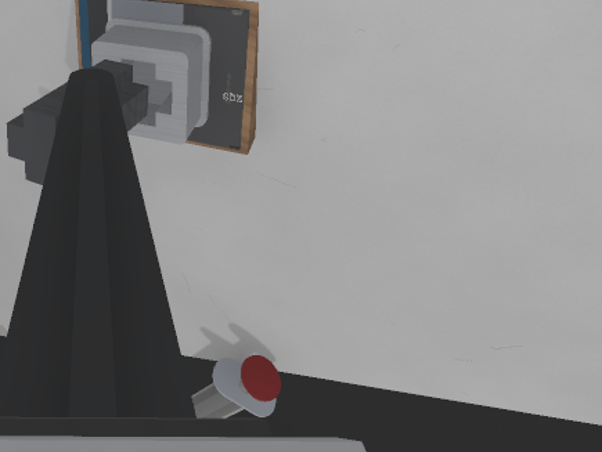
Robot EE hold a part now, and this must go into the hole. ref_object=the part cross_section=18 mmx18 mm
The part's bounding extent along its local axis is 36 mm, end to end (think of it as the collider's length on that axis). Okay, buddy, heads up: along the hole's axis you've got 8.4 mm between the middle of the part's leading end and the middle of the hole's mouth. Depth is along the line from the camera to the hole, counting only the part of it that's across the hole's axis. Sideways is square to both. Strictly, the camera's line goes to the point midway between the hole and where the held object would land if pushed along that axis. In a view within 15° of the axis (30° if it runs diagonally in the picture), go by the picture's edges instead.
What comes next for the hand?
Tilt the part's back end 6.3 degrees right, pivoting on its leading end. Shift the part 4 mm right and 1 mm farther from the camera. Then slide it straight in.
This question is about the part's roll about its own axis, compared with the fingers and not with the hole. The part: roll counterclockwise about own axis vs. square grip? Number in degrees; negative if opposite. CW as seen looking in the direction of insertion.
0.0
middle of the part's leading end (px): x=117, y=93
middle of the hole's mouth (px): x=138, y=93
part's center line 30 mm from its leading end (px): x=55, y=138
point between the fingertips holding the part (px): x=91, y=109
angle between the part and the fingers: 30.8 degrees
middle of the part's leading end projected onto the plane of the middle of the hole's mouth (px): x=129, y=80
